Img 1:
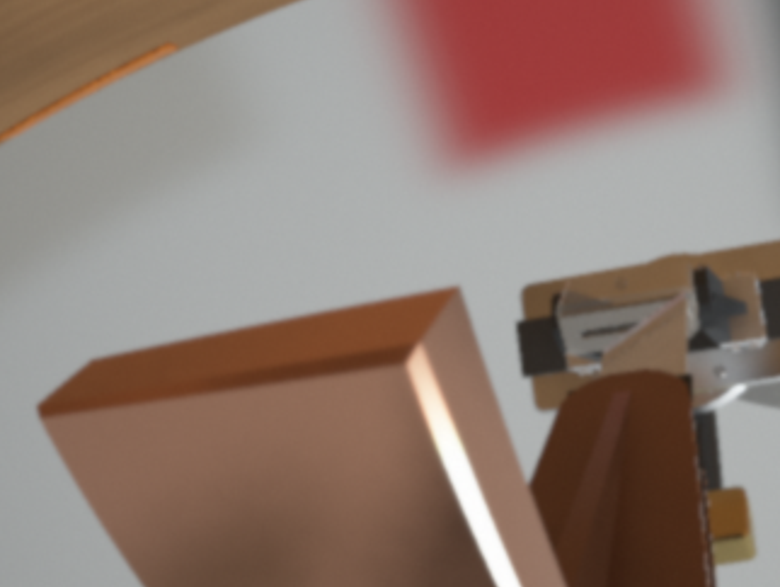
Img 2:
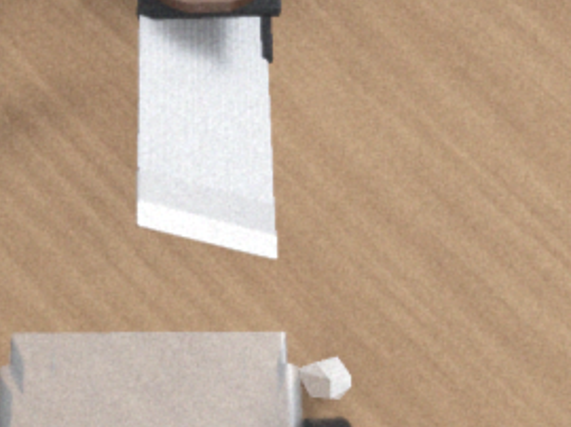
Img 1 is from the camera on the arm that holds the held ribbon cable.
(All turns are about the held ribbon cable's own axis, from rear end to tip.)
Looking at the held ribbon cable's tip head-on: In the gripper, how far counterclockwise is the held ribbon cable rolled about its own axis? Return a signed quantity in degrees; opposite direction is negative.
-27.6
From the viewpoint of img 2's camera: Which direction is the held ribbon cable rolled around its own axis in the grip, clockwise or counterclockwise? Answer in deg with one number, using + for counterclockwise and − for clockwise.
-27.6
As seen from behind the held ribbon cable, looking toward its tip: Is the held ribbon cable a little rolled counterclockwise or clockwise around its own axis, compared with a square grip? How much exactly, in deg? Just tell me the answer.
counterclockwise, 27.6°
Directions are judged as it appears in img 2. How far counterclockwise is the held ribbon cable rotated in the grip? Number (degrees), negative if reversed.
-27.6
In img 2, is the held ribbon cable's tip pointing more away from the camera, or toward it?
toward
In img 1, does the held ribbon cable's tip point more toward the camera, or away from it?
away
